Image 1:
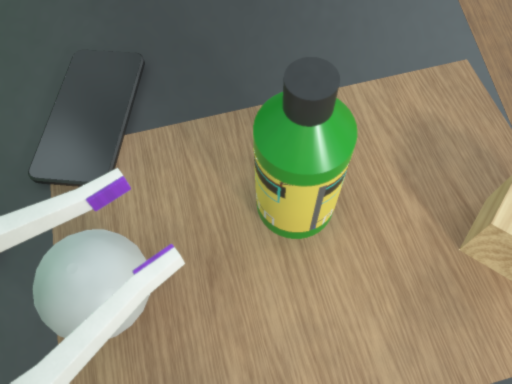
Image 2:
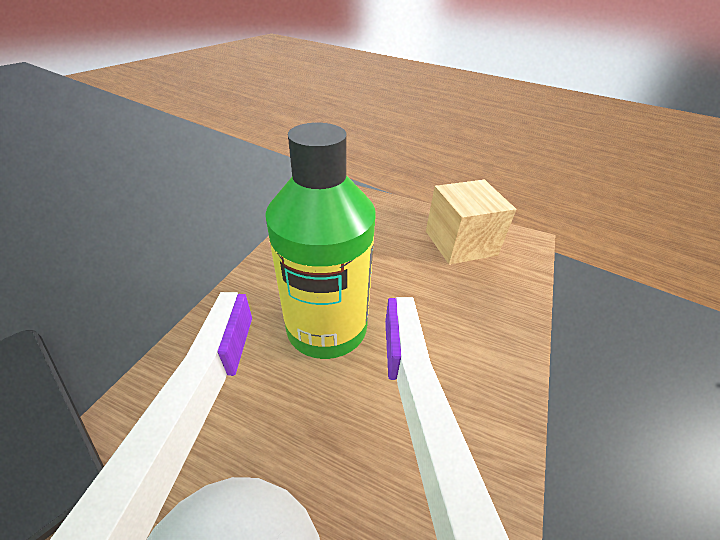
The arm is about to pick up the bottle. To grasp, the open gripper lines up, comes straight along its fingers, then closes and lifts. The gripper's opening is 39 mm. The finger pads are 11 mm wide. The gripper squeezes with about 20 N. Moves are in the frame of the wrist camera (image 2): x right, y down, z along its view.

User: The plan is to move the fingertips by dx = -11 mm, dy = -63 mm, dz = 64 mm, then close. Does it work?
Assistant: No.
